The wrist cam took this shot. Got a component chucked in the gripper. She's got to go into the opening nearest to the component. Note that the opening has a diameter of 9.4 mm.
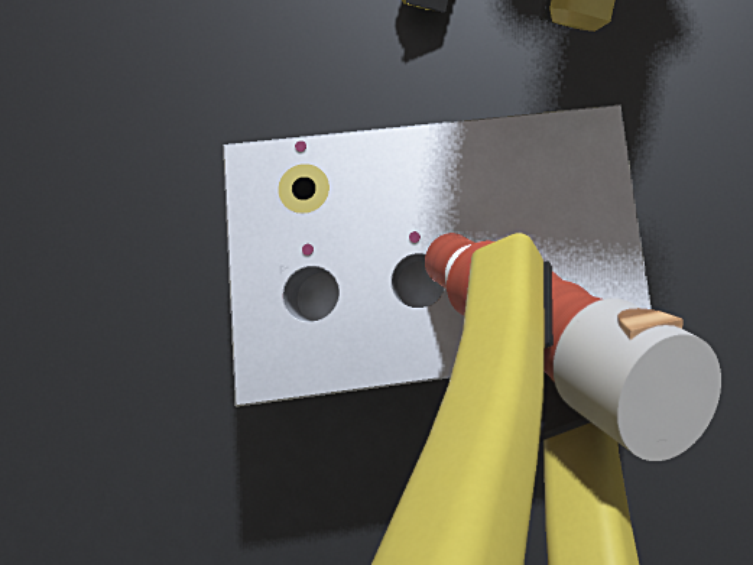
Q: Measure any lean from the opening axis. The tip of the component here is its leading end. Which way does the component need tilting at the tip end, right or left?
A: Right
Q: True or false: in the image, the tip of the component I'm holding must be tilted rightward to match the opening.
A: True
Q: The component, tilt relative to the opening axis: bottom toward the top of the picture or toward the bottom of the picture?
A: up
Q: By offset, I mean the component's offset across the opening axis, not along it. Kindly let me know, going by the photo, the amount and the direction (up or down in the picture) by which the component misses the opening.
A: Up, 3.8 mm
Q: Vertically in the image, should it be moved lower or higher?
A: Lower
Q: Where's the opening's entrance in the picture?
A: (418,280)
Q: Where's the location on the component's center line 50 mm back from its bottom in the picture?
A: (612,361)
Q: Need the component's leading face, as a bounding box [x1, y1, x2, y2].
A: [425, 233, 469, 281]
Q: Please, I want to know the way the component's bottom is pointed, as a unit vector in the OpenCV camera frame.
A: [-0.52, -0.14, 0.85]
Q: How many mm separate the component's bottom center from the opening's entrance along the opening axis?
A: Hard to tell when looking along the axis: probably 0 to 13 mm. A look from the side would help.
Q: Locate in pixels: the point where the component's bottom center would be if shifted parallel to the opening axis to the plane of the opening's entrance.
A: (448,258)
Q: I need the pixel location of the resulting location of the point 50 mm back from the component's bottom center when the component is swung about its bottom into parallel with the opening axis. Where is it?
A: (440,219)
